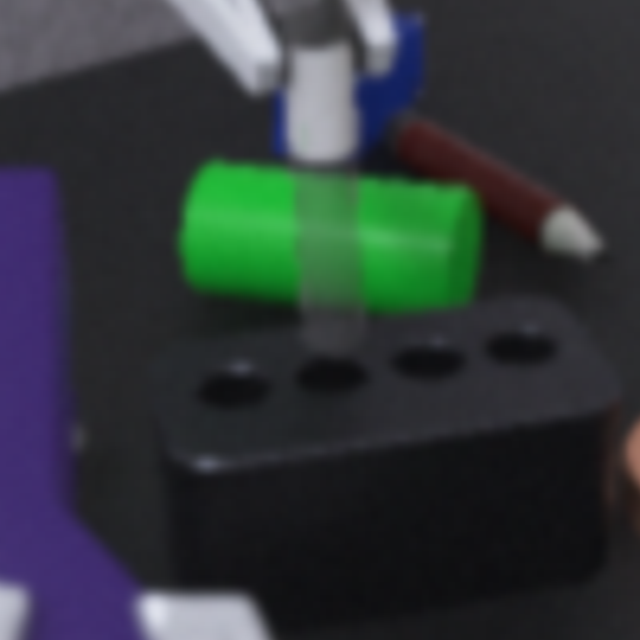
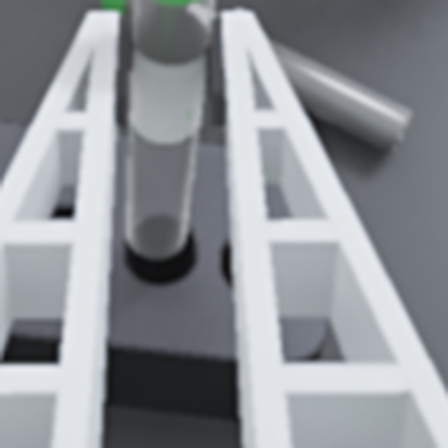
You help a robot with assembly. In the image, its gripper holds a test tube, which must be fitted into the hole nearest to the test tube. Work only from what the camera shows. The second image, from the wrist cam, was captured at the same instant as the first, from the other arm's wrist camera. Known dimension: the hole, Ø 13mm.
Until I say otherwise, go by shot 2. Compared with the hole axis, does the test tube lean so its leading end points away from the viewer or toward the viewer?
toward

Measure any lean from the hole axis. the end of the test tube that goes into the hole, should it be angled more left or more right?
right

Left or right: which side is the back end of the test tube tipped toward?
Right
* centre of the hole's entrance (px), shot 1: (331, 373)
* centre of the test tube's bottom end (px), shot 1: (334, 338)
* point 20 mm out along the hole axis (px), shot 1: (328, 270)
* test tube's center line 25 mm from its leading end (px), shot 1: (327, 211)
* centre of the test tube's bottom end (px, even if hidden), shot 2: (155, 234)
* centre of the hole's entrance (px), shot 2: (160, 249)
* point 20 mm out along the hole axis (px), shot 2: (159, 200)
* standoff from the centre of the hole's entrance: 6.7 mm
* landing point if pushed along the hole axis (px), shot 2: (156, 249)
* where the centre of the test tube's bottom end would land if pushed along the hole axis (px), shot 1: (335, 372)
